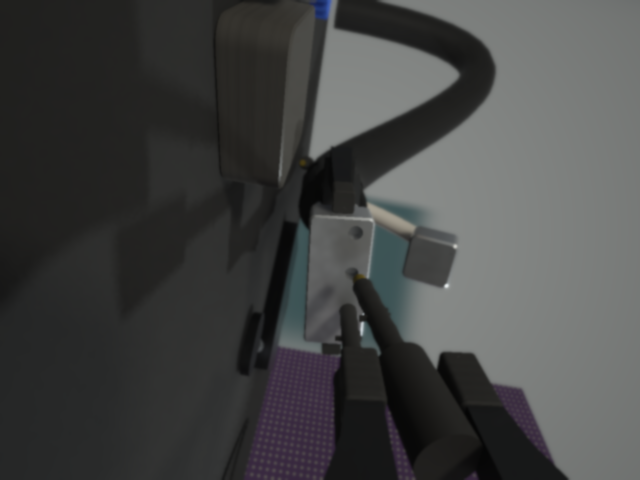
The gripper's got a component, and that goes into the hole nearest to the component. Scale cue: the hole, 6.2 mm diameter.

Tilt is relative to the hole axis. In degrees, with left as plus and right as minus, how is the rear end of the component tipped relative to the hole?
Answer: -9°
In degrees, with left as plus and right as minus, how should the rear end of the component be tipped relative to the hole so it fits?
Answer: +9°
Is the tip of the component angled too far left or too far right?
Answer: Too far left
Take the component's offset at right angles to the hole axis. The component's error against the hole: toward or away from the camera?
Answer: Toward
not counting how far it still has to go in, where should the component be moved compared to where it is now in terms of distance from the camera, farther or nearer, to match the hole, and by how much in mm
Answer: farther, 4.4 mm
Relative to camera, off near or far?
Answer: Near
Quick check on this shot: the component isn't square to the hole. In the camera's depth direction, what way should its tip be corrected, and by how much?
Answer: Away from the camera, 2°
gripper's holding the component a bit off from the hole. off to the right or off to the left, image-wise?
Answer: to the right
